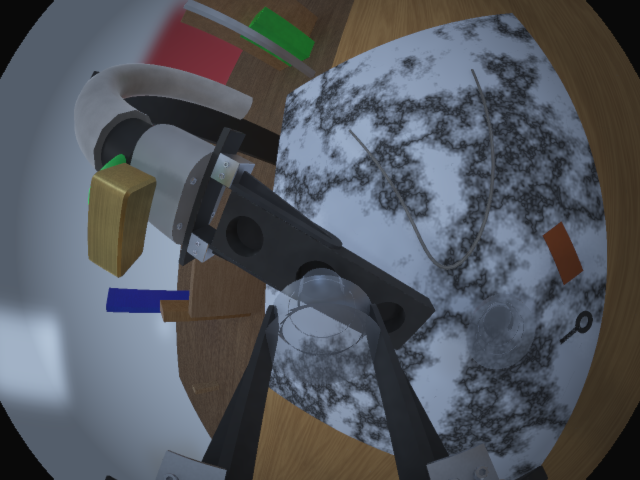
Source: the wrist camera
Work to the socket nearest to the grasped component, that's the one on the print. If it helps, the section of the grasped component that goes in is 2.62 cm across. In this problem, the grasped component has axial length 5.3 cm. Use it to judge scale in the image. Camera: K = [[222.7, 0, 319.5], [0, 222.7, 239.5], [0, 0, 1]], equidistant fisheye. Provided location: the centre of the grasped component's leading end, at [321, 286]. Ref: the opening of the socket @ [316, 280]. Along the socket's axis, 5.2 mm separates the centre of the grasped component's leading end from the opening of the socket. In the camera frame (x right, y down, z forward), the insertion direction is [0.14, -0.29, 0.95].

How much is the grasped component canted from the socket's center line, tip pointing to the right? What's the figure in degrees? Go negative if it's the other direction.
-8.8

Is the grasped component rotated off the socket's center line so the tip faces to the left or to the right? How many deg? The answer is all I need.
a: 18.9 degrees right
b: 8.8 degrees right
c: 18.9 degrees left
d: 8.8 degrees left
d

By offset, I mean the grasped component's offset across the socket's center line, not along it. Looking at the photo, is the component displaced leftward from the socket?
No
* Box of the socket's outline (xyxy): [295, 260, 338, 299]
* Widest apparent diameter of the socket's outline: 43 px
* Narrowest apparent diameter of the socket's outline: 38 px
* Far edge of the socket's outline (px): [311, 298]
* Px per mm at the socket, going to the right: 1.6
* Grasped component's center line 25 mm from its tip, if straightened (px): [314, 309]
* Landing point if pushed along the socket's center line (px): [322, 282]
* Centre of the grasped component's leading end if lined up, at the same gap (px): [315, 284]
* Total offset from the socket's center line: 3.8 mm
